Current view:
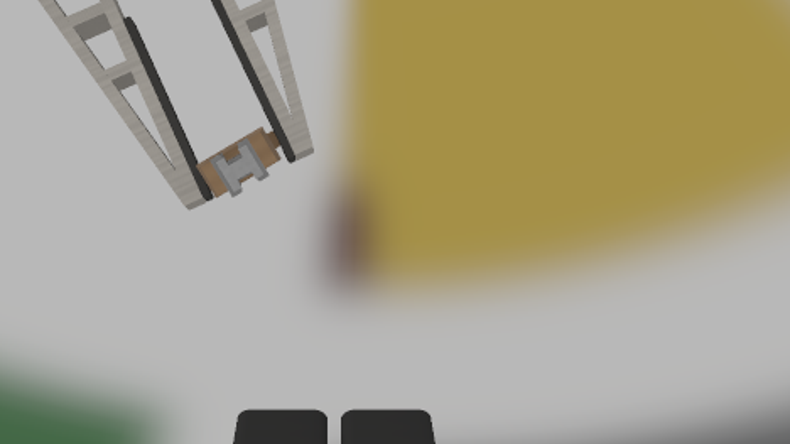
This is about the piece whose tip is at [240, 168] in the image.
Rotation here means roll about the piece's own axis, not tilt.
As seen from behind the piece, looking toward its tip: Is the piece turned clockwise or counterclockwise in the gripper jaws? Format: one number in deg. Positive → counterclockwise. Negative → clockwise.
-6

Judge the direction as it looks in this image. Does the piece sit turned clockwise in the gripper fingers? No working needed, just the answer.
no
